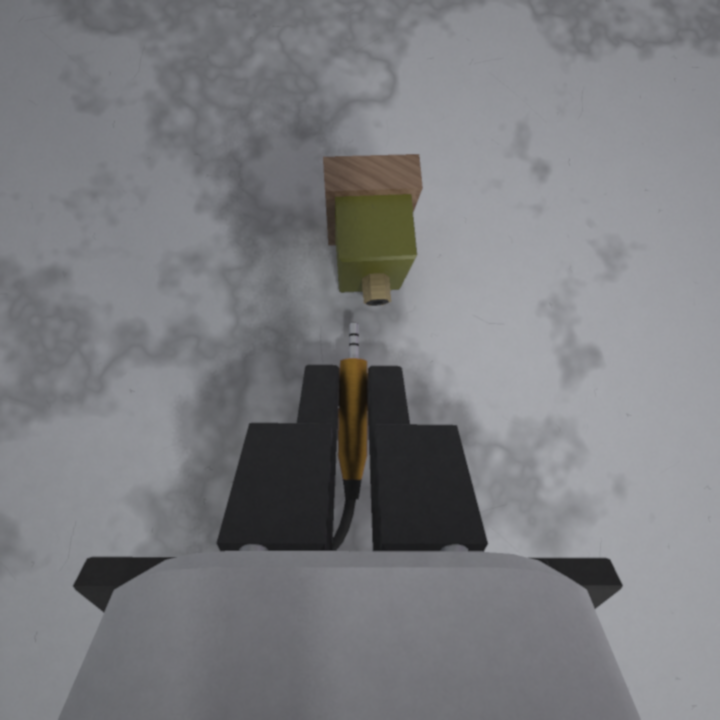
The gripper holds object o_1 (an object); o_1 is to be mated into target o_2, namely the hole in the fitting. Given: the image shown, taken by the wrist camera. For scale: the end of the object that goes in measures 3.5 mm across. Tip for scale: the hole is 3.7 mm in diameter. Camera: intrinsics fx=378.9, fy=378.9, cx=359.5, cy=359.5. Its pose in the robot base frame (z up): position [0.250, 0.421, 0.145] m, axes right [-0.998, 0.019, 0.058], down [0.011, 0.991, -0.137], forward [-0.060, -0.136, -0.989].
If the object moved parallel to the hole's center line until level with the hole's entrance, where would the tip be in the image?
(353, 307)
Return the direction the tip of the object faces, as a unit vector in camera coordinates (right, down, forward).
[0.01, -0.97, 0.26]
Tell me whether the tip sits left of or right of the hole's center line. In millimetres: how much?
8.7 mm left
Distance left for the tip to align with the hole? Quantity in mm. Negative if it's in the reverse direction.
-8.7
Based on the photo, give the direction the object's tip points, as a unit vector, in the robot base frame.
[-0.03, -0.99, -0.13]
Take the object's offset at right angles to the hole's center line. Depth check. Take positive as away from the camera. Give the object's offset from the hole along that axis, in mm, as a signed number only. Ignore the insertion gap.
+3.4
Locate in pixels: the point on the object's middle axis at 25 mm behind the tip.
(353, 393)
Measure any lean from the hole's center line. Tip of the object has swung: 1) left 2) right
2
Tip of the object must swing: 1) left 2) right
1
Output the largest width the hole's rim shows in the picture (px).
11
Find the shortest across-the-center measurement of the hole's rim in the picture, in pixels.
3
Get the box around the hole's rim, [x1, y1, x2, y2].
[372, 300, 382, 304]
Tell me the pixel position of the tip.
(354, 323)
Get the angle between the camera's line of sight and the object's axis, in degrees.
69
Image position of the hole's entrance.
(377, 302)
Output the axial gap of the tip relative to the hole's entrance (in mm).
5.9
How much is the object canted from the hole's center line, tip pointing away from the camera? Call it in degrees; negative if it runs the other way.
8
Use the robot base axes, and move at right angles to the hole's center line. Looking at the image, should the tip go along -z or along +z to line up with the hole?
+z
